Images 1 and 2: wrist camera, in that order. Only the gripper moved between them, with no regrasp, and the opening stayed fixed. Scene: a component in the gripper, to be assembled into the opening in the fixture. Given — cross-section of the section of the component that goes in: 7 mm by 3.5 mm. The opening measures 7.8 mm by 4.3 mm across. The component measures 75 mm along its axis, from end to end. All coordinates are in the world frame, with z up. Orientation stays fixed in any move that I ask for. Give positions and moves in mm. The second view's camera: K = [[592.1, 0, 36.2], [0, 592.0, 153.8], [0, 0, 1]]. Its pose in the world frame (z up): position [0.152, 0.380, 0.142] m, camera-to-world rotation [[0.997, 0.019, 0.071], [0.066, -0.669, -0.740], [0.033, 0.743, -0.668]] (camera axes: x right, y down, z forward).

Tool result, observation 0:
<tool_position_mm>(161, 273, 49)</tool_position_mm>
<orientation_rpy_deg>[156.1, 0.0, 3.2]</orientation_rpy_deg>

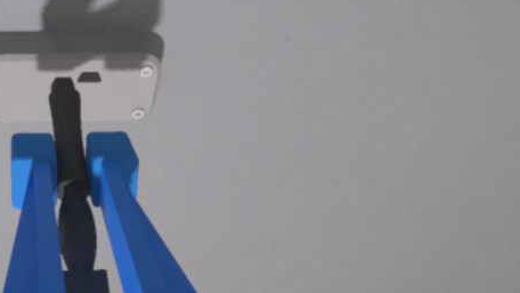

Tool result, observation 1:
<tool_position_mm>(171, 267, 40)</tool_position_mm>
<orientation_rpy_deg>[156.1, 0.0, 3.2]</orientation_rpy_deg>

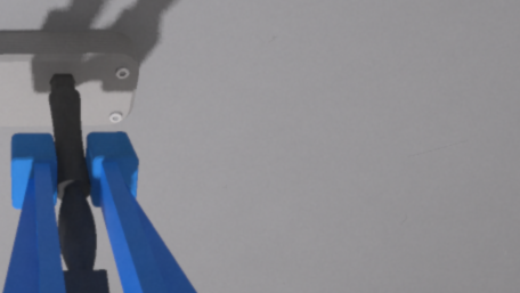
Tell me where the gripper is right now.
(171, 267, 40)
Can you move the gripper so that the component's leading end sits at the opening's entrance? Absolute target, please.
(171, 267, 39)
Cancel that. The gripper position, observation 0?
(161, 273, 49)
